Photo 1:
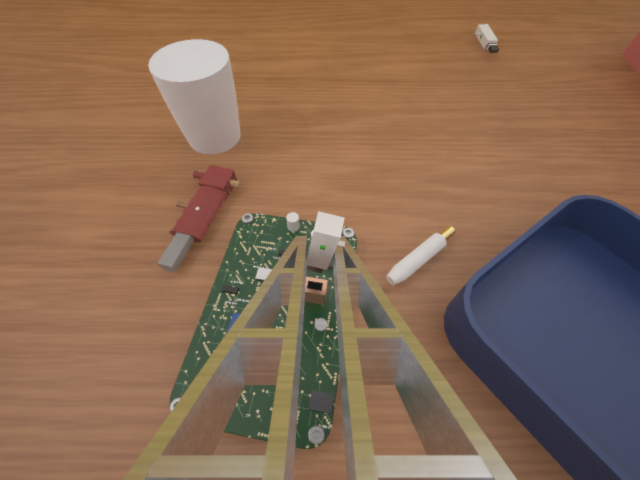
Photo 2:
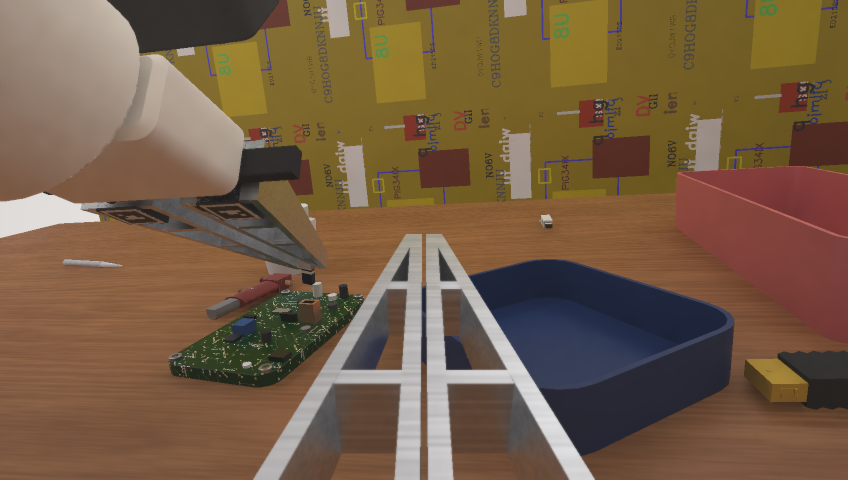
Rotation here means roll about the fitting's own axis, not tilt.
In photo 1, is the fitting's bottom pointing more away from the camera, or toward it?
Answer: Away

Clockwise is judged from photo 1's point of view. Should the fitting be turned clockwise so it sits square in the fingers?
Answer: No
